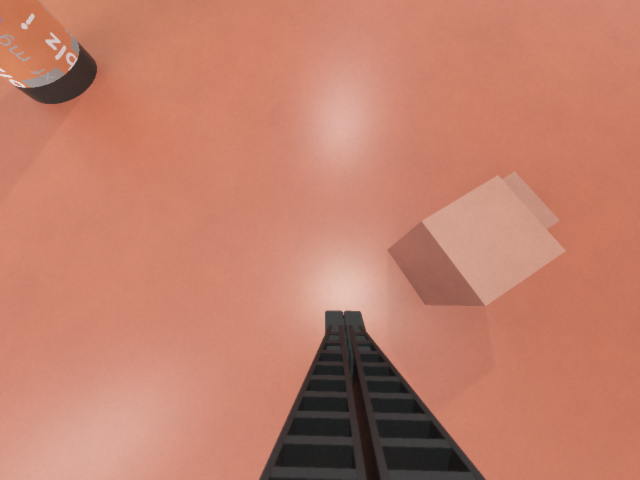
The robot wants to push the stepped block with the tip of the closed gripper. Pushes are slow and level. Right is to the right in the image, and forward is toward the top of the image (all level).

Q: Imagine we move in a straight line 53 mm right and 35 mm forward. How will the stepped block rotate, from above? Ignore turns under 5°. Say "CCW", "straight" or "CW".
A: straight

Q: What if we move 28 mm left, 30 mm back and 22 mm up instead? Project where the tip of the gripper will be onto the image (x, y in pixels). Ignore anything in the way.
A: (280, 402)
